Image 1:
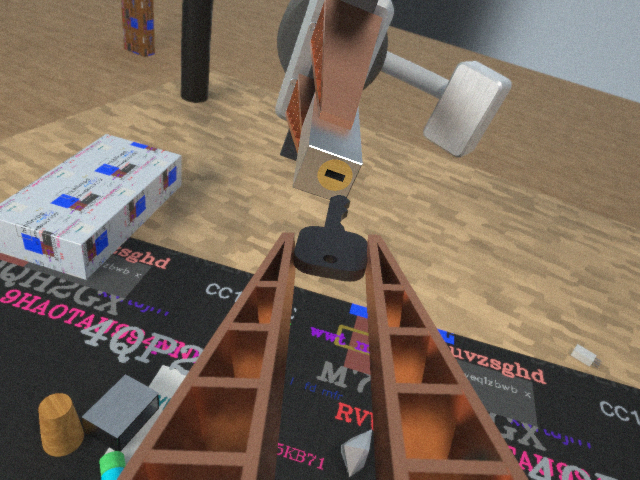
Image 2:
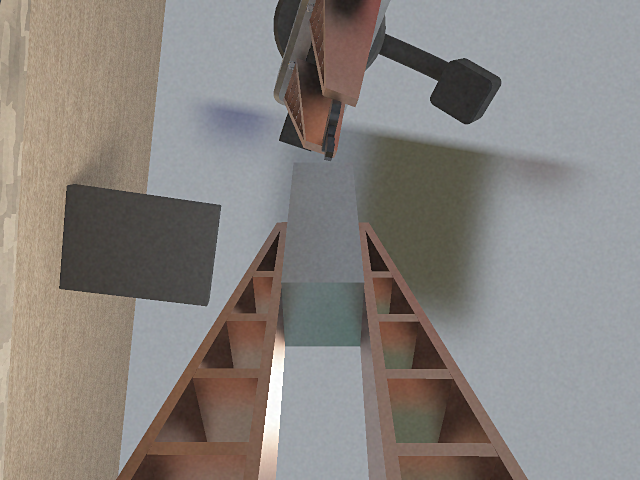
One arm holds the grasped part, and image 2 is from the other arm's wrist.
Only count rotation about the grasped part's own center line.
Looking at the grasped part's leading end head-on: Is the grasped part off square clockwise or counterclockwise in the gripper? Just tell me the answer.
counterclockwise

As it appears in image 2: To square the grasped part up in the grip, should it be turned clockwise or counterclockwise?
clockwise

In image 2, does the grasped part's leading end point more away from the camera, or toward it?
toward

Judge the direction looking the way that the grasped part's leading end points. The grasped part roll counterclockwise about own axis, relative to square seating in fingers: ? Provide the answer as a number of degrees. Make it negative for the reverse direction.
-7.9

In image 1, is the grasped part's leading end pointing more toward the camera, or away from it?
away
